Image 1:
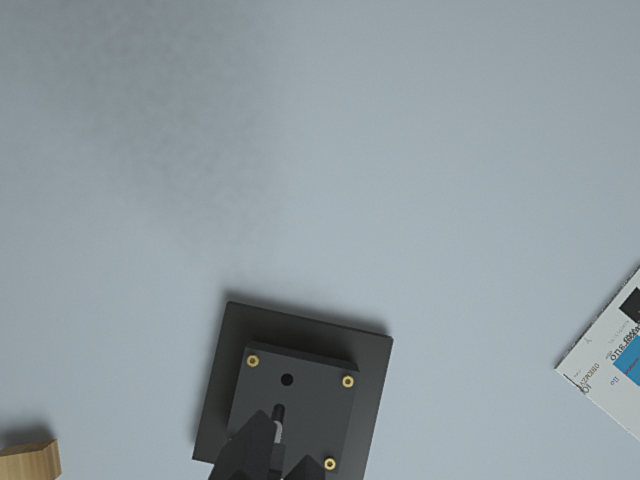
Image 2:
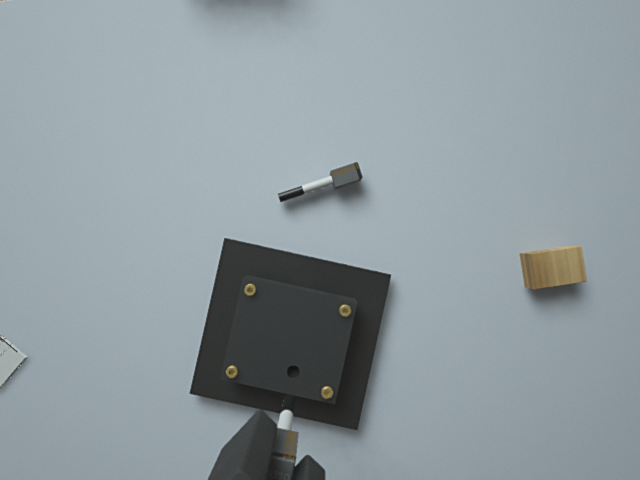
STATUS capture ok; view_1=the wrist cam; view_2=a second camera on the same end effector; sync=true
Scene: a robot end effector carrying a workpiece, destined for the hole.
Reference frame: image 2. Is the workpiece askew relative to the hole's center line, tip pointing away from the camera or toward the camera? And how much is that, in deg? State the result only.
0 degrees
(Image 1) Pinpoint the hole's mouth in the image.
(287, 379)
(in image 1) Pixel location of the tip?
(279, 409)
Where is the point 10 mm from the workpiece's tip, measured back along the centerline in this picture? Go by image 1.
(276, 421)
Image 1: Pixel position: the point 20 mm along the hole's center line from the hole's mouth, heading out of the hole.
(283, 396)
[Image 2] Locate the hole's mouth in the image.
(293, 371)
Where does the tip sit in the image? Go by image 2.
(289, 400)
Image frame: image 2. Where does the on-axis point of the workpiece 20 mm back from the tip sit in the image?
(285, 423)
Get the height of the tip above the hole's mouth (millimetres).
33.6
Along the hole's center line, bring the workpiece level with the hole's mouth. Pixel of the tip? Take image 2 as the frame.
(294, 371)
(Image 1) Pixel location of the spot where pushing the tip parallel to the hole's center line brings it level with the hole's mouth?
(285, 379)
